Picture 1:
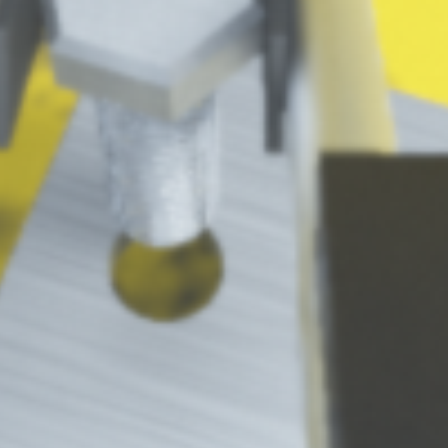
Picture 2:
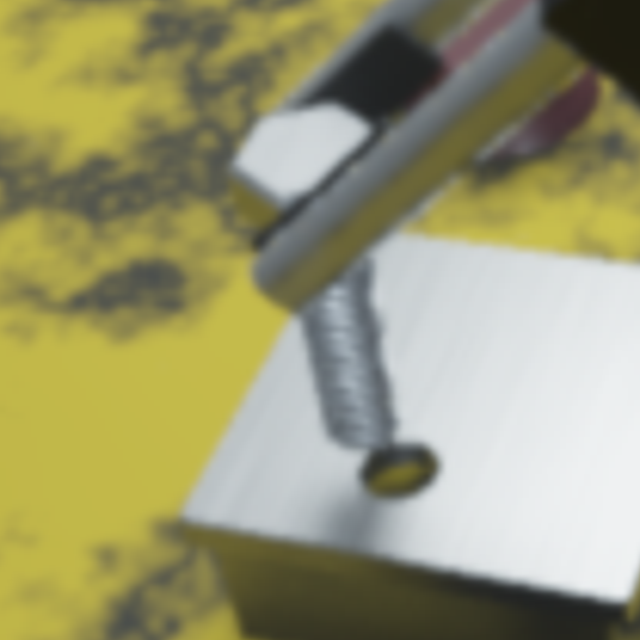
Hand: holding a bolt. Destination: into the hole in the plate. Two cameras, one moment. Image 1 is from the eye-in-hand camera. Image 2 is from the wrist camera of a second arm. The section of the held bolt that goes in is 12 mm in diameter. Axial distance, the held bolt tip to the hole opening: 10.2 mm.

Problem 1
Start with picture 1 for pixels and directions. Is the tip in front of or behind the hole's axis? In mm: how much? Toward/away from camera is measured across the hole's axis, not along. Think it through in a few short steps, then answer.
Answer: Picture 1: tip at (163, 197), hole at (166, 266)
Picture 2: tip at (363, 425), hole at (400, 469)
Let g be the gap along the axis, d the offset away from picture 1's camera, and s the offset to the right in picture 1
s ≈ 0.2 mm
In picture 1 it looks 7.4 mm out along the axis: 0.34 g + 0.94 d = 7.4
In picture 2 it looks 7.5 mm out along the axis: 0.7 g + 0.05 d + 0.71 s = 7.5
Solving: g = 10.2 mm, d = 4.2 mm
Final answer: Behind, 4.2 mm
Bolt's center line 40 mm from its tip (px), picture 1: (152, 28)
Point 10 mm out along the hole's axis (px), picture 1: (164, 233)
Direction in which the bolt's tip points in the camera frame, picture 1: [-0.02, 0.49, 0.87]
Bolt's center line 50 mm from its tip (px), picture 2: (308, 155)
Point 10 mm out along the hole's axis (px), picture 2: (391, 422)
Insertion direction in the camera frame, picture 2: [0.08, 0.68, 0.73]
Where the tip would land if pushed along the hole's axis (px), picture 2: (373, 472)
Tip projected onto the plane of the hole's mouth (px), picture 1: (165, 231)
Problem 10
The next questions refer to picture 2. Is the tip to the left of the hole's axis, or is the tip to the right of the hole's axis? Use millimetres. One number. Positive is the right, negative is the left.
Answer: -4.1
